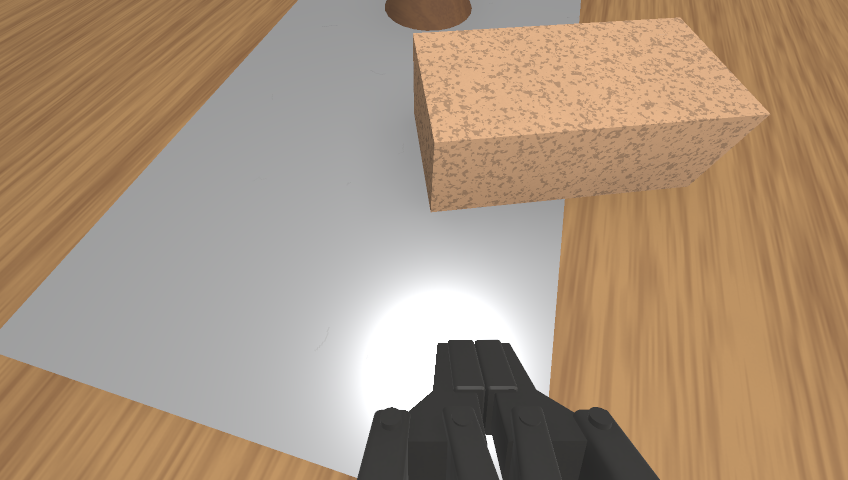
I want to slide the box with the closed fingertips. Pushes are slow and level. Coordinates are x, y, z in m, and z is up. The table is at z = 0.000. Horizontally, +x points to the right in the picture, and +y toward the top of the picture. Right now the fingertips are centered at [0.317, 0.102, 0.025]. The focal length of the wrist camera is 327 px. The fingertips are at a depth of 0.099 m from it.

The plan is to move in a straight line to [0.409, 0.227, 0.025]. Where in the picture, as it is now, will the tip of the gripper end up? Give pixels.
[640, 92]

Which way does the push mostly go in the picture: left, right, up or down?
up

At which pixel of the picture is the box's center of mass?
[556, 113]

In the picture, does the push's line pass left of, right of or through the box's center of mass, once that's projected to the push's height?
Right of it

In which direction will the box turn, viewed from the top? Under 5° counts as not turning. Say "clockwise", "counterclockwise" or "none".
counterclockwise

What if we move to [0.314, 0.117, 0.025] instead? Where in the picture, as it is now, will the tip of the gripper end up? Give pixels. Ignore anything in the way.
[458, 310]

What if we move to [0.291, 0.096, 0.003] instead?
[391, 387]

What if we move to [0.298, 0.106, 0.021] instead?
[410, 348]
